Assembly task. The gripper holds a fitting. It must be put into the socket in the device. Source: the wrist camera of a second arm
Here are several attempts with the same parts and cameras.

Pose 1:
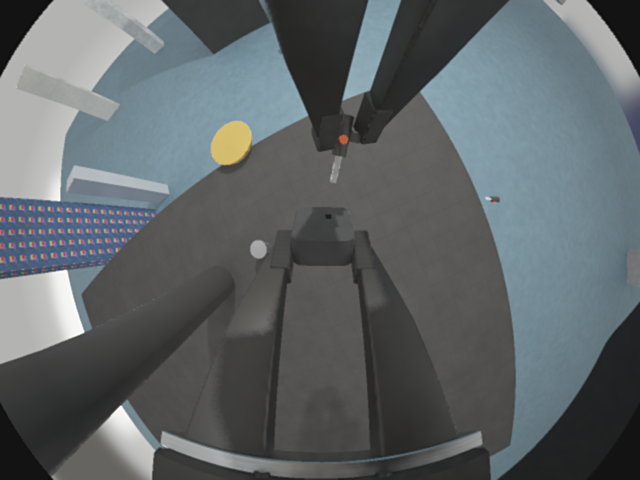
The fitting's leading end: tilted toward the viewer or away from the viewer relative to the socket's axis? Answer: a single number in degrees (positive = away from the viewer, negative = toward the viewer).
-11
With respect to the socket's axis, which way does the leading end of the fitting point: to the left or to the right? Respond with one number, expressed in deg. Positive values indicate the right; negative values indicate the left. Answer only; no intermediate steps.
-10
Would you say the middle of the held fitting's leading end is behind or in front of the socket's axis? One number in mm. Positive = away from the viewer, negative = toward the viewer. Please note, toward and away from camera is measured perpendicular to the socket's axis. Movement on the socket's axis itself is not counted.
+3.6
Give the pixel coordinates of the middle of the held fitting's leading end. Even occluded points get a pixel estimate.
(332, 182)
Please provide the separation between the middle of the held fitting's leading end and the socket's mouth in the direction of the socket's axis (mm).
18.1 mm

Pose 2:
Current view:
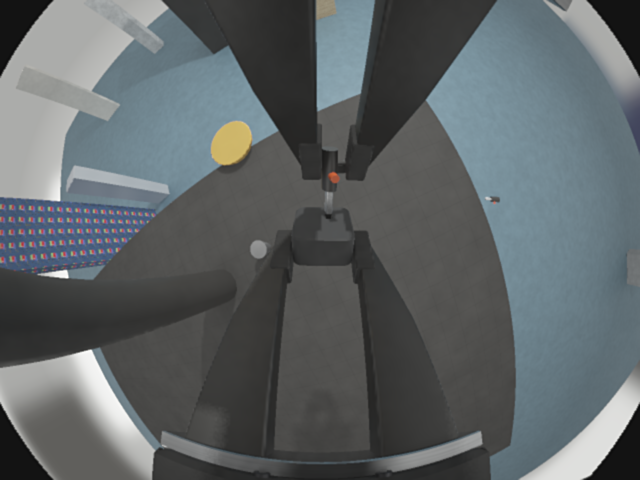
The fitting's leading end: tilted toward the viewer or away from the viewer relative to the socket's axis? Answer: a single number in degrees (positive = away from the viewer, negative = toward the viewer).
+1
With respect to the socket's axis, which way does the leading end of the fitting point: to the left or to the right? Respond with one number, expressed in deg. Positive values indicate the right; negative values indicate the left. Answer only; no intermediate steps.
0
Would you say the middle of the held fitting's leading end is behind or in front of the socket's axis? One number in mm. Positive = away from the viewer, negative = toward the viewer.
+2.1
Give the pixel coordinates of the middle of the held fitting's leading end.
(328, 212)
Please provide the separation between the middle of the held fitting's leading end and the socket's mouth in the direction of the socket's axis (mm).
1.5 mm

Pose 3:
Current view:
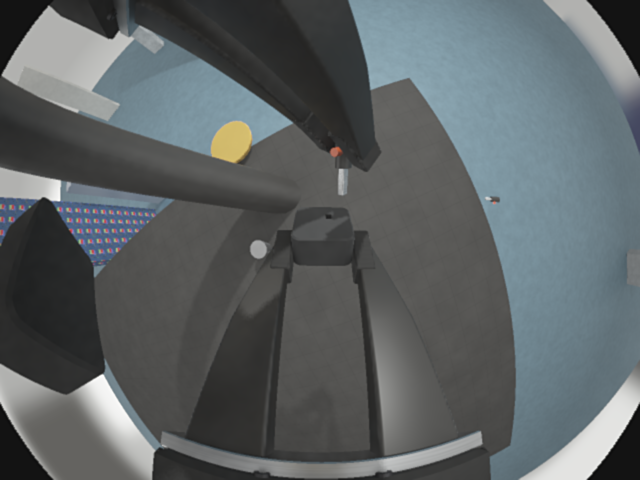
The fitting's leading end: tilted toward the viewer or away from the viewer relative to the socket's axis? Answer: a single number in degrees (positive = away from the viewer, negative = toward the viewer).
-5
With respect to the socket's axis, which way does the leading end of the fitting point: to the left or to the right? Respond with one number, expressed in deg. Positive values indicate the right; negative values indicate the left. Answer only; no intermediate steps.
0
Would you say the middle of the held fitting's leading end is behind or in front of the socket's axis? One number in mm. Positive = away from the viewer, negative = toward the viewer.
+0.8
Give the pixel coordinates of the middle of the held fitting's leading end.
(342, 193)
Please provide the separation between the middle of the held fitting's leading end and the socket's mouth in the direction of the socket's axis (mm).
13.0 mm

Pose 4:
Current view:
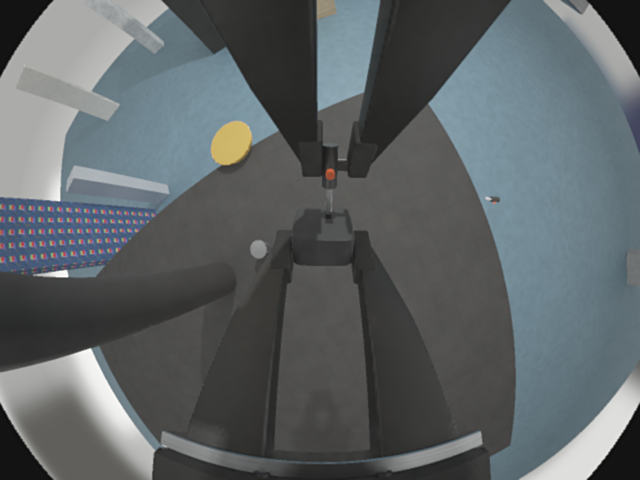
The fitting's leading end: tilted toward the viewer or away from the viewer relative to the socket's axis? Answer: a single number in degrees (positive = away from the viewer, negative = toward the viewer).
0
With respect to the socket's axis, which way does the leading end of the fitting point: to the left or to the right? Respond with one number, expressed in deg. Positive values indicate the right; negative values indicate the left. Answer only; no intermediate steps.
0
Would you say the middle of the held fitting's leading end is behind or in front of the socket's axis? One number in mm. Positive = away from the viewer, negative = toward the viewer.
0.0
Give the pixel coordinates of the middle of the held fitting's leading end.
(328, 210)
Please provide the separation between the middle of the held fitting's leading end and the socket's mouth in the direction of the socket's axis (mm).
3.7 mm

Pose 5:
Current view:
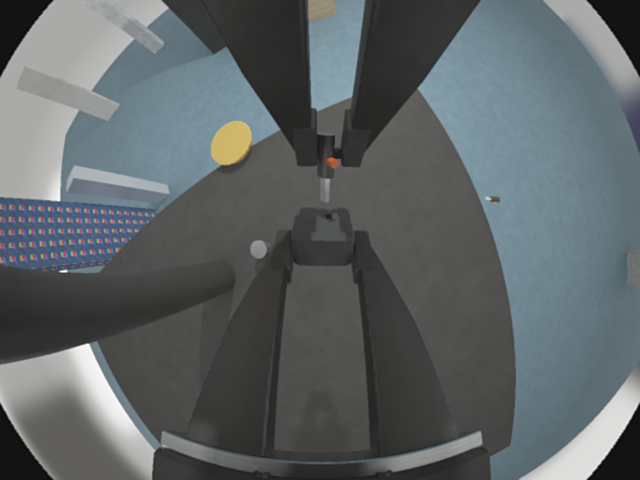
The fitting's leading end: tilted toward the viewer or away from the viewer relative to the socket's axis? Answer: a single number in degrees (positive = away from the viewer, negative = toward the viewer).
0
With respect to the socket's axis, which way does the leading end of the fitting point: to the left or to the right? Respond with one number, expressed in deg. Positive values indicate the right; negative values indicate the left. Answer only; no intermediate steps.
0
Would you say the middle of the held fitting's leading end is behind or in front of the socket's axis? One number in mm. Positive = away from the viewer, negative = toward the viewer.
+0.9
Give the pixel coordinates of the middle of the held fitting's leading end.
(324, 200)
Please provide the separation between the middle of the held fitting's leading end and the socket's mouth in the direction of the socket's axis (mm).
8.7 mm

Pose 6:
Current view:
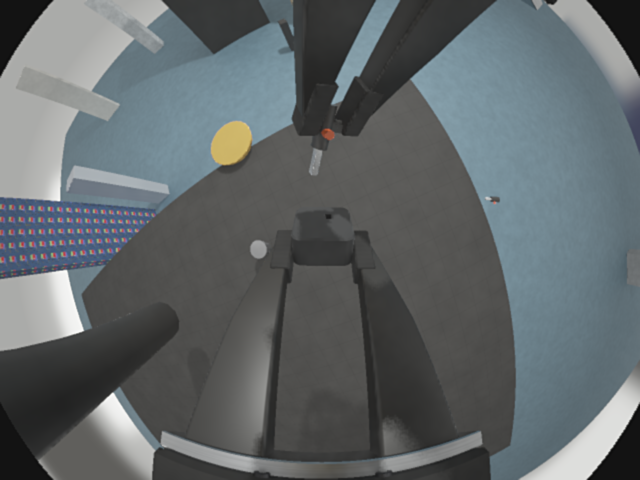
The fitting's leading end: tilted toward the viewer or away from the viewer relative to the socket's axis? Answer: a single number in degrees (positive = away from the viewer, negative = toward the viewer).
+4
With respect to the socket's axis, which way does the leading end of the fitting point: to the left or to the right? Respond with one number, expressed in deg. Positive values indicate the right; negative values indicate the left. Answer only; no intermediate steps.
-11
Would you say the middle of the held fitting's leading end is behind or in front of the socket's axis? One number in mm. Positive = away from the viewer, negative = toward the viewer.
+0.1
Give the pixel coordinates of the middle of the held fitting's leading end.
(313, 173)
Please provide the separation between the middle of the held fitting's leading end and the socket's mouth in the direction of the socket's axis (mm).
23.6 mm

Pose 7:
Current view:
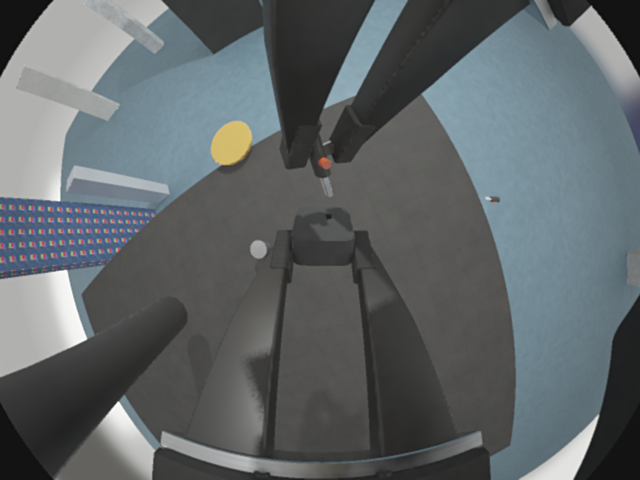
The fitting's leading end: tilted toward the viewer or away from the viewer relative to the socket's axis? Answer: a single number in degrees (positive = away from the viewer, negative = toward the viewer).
+15
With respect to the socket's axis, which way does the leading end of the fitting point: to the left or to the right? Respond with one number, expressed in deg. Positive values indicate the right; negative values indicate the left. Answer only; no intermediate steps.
+15
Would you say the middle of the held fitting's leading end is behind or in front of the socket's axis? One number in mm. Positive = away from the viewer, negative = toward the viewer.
+1.8
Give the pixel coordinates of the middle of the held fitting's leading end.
(329, 194)
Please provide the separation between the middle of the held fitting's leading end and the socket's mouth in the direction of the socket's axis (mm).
11.7 mm
